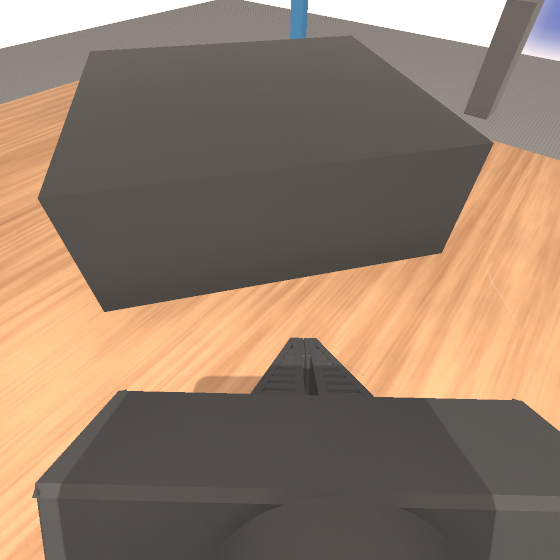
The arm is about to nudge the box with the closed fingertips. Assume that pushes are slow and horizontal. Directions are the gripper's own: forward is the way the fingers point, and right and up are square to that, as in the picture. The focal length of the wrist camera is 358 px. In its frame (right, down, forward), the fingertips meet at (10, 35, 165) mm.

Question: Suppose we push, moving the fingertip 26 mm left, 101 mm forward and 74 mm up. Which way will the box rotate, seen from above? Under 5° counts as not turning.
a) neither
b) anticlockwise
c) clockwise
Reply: a
